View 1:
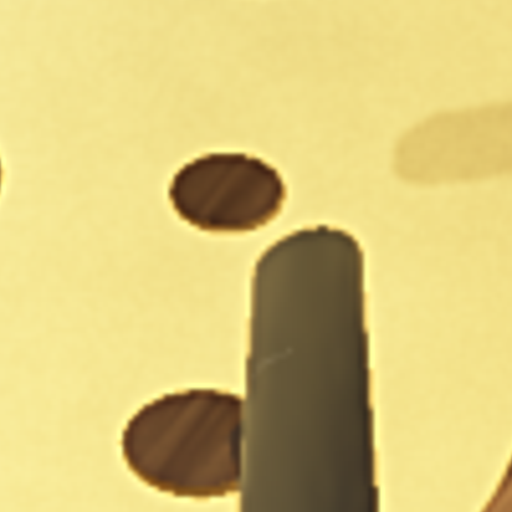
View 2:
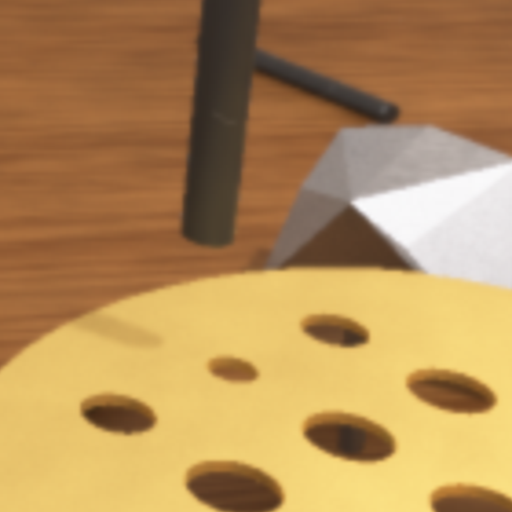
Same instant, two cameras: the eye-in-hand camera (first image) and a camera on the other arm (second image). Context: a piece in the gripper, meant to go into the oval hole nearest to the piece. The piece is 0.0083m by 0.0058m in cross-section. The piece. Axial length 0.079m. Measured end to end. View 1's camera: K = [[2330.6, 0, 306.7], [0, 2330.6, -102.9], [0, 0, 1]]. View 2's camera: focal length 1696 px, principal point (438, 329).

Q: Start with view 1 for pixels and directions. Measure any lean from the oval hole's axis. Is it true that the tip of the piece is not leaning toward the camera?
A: Yes

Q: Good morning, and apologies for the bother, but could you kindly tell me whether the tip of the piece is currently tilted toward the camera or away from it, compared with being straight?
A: Away

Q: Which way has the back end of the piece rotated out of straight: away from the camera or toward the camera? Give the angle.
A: Toward the camera, 3°

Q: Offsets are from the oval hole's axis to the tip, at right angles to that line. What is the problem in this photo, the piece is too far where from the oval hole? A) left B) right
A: B

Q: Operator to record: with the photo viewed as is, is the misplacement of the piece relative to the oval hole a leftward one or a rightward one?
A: Rightward

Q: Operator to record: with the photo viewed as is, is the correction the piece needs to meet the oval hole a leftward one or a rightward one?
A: Leftward

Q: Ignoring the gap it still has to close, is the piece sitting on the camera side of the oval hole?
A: Yes

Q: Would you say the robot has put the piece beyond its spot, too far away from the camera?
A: No

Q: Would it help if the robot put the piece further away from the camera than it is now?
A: Yes

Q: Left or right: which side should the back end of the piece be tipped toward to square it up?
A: Right

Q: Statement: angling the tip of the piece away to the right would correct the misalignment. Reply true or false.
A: false

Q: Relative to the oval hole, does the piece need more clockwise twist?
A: Yes.

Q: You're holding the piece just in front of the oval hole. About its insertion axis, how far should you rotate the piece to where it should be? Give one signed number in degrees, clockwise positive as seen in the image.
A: +31°
